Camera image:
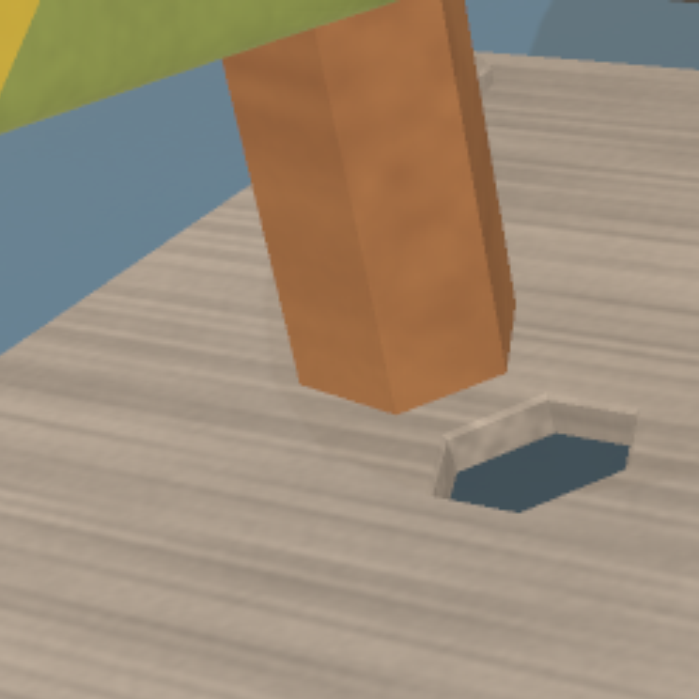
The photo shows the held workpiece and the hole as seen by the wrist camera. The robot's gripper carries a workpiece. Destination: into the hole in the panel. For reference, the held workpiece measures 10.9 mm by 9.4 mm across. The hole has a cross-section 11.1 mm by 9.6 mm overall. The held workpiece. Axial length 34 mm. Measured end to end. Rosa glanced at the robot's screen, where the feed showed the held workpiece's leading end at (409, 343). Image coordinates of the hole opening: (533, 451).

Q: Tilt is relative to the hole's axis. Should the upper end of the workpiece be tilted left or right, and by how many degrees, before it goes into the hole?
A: Left, 4 degrees

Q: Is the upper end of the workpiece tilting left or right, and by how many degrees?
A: Right, 4 degrees

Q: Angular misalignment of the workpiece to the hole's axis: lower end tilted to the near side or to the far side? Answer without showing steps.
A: far side

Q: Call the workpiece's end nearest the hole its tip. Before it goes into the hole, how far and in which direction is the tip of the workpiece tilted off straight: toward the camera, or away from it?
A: 9° away from the camera

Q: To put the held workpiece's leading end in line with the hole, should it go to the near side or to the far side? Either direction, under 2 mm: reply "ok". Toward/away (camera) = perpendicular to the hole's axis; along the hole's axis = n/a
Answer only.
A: far side

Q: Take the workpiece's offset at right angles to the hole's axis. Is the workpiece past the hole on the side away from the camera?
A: No
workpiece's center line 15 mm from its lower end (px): (348, 46)
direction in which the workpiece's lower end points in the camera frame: [0.08, 0.70, 0.71]
